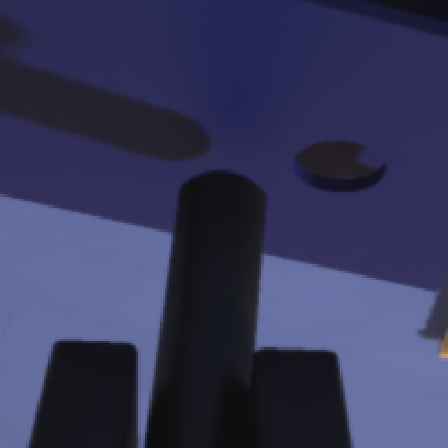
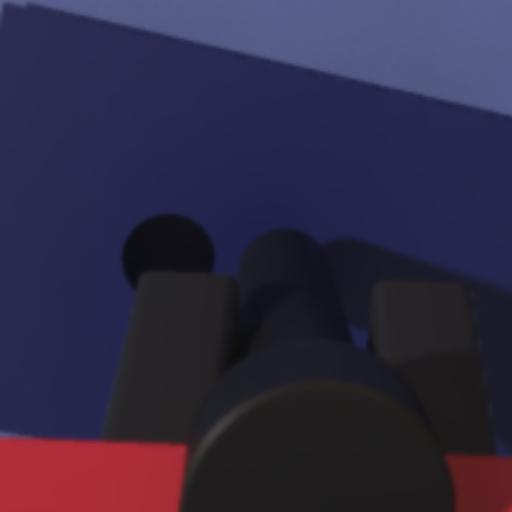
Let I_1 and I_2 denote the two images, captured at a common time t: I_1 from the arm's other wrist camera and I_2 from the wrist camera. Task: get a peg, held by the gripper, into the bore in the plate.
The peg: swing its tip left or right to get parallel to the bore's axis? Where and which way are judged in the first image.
right

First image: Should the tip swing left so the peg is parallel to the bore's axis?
no

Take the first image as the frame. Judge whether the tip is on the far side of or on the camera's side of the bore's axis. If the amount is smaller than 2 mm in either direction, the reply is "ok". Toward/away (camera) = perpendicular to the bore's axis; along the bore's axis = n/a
ok

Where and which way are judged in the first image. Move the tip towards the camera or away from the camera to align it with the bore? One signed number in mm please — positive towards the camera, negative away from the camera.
-0.5

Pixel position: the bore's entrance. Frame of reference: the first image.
(339, 167)

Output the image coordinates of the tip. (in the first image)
(223, 189)

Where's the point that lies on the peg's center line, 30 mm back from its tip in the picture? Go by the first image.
(203, 374)

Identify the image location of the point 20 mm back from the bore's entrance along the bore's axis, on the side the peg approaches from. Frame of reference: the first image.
(331, 282)

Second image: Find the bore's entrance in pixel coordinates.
(168, 259)

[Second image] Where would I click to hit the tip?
(283, 269)

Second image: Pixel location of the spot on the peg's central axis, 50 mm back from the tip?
(302, 402)

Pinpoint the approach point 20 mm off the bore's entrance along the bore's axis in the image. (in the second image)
(161, 296)

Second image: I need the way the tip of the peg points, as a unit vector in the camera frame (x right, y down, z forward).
[-0.06, -0.14, 0.99]

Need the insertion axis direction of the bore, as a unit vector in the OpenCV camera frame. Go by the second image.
[-0.09, -0.14, 0.99]

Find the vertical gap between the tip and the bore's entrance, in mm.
6.3 mm

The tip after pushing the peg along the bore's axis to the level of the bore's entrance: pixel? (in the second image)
(280, 259)

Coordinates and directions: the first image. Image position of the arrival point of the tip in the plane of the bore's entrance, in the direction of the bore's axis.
(228, 155)
